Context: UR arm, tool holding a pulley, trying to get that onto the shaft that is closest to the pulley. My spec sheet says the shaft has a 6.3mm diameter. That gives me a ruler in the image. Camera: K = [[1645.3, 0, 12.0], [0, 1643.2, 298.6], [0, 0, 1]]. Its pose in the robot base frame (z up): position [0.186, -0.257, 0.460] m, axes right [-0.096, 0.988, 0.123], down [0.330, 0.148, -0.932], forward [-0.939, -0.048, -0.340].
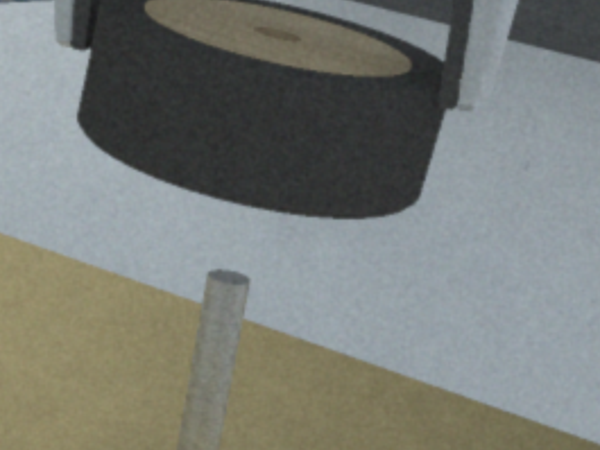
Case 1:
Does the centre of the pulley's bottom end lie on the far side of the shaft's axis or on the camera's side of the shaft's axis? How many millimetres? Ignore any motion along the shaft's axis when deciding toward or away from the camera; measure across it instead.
1.7 mm to the camera's side
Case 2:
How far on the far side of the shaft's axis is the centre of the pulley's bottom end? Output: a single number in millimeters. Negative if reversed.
-1.7
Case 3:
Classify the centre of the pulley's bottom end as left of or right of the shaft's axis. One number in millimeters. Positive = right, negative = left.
-0.6
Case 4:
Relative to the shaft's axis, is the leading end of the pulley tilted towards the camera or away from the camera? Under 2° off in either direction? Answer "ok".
ok
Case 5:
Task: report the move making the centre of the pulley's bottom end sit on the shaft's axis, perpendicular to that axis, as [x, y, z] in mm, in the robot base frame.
[-1.6, 0.7, 0.0]
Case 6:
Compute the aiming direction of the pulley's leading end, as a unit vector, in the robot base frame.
[-0.03, -0.07, -1.00]
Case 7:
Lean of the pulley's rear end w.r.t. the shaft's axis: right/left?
Right
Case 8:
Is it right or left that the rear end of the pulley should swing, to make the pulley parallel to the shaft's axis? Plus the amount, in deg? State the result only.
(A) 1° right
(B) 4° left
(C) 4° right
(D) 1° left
B
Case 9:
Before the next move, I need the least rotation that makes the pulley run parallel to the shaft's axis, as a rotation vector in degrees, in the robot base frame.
[4, -2, 0]
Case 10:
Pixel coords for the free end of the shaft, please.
(228, 277)
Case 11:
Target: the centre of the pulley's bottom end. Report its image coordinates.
(246, 156)
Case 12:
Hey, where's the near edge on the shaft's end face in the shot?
(227, 283)
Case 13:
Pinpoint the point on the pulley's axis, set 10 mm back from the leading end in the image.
(263, 87)
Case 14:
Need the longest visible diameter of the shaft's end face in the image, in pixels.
43
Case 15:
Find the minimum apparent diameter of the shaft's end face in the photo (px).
13
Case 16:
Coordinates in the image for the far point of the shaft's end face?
(229, 270)
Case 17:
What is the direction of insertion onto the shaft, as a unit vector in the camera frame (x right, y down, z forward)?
[-0.12, 0.93, 0.34]
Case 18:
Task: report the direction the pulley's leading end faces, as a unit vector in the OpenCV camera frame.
[-0.19, 0.91, 0.37]
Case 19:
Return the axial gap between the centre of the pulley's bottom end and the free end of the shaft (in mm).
18.5
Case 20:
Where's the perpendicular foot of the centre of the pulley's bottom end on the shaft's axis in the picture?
(250, 153)
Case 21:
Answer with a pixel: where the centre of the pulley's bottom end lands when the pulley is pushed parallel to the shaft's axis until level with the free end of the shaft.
(224, 279)
